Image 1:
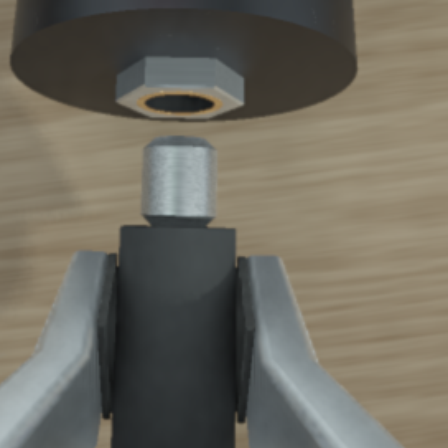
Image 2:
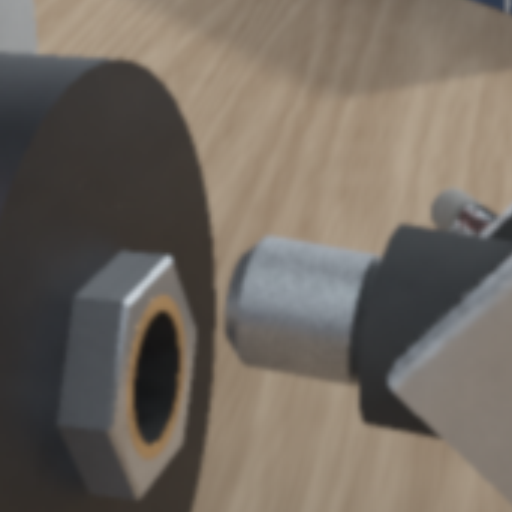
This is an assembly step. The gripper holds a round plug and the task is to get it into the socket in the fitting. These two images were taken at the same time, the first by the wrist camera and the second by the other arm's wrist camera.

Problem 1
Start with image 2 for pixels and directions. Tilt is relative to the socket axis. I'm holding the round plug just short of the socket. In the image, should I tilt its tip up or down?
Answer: Down

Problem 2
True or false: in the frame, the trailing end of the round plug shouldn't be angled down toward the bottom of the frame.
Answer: True

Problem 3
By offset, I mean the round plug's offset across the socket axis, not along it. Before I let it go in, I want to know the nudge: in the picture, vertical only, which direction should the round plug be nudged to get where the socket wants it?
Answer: Down

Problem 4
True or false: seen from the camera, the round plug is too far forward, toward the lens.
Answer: True

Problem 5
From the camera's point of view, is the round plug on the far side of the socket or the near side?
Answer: The near side

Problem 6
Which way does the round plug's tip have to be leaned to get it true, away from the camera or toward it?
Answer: Away
